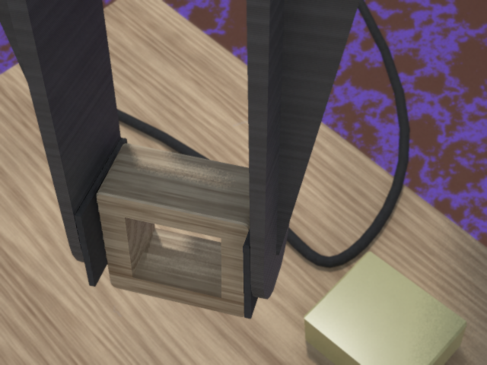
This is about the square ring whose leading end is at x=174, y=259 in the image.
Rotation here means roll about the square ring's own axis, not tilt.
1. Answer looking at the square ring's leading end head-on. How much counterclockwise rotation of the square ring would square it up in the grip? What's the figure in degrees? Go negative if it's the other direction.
3

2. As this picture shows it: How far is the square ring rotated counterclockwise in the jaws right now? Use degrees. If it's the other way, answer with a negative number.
-3
